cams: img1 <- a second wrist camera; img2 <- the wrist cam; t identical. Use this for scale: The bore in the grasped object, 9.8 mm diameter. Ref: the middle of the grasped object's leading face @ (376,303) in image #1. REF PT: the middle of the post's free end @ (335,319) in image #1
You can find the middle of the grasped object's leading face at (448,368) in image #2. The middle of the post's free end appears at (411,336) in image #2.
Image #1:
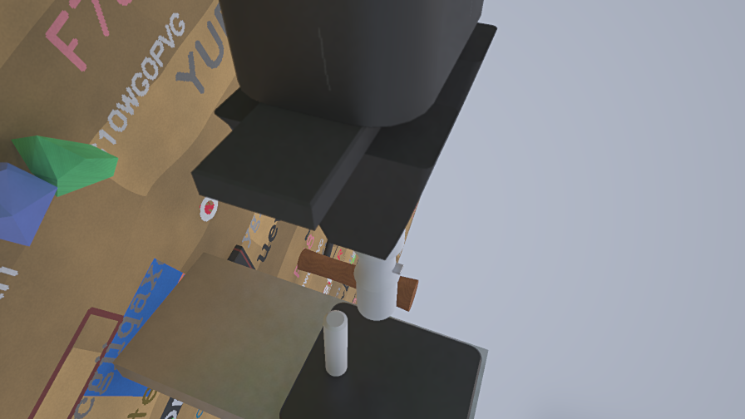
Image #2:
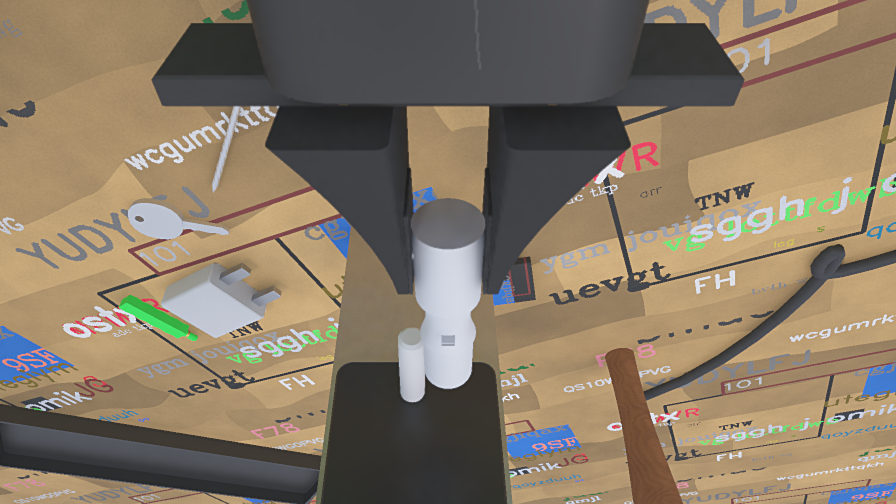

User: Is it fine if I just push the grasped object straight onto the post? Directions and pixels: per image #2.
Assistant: Not yet. Swing the grasped object's rear end 2° right, pivoting on its leading end. Shift the grasped object 12.0 mm left and 11.7 mm away from the camera. Then slide it straight on.
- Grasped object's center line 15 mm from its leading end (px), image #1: (376,280)
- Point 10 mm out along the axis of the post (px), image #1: (334,303)
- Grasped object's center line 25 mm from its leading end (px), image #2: (448,320)
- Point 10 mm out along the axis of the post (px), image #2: (411,319)
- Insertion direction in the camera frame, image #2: [-0.04, 0.66, 0.75]
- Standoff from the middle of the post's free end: 0.5 mm
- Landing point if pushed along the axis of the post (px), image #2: (447,368)
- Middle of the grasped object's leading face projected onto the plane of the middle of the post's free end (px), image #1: (376,304)
